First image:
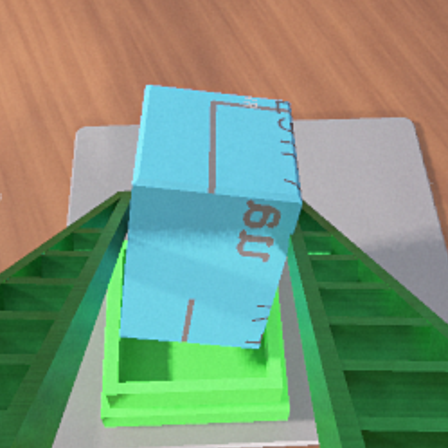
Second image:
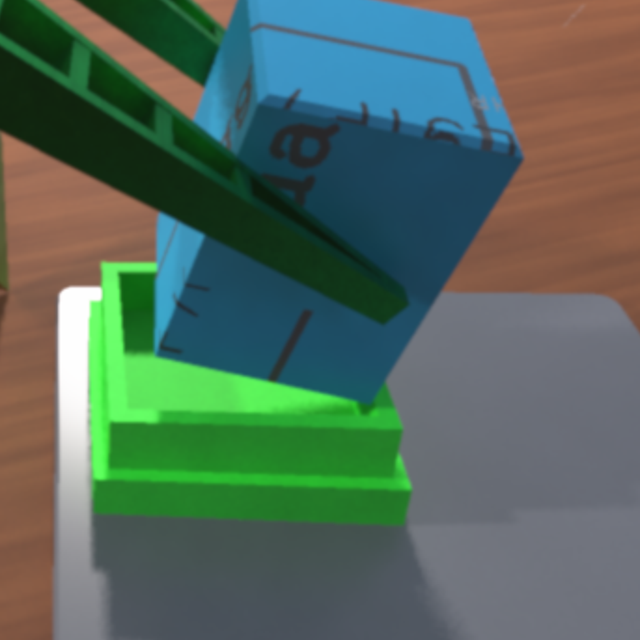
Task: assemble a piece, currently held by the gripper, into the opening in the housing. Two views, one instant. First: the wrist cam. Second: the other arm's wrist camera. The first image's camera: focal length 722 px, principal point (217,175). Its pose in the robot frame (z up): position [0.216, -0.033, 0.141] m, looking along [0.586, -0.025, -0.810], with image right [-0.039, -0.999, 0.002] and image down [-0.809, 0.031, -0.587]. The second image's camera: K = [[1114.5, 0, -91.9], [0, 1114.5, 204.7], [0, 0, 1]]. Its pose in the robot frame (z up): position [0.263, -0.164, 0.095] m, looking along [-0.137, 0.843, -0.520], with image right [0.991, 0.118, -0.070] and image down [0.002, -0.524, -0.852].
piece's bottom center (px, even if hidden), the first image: (191,290)
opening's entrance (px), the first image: (192,309)
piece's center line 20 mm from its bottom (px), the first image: (202,228)
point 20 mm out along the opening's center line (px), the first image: (190,266)
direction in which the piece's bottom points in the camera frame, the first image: [-0.14, 0.74, 0.66]
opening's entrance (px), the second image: (235,336)
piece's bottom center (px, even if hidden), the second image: (253,309)
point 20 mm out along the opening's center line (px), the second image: (247,222)
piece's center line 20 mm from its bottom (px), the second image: (302,206)
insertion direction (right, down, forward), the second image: [0.07, 0.85, 0.52]
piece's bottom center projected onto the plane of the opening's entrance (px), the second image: (250,336)
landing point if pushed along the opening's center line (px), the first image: (191,300)
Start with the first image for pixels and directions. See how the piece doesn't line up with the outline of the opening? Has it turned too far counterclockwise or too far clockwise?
clockwise
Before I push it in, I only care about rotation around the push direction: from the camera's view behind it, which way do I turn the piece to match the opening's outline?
Counterclockwise
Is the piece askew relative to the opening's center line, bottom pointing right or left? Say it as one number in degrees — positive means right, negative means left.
-9
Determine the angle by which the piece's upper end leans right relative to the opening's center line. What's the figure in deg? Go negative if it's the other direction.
9
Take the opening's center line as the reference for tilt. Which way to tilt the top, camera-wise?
Toward the camera.
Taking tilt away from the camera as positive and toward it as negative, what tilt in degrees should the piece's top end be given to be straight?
-12°
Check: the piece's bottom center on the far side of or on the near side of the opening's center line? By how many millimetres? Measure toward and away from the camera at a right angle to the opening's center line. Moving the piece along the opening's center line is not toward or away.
2.2 mm to the far side
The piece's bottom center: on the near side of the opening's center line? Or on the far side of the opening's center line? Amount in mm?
2.2 mm to the far side
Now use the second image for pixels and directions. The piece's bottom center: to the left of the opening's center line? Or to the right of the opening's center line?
right
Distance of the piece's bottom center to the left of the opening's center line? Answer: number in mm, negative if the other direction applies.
-2.1
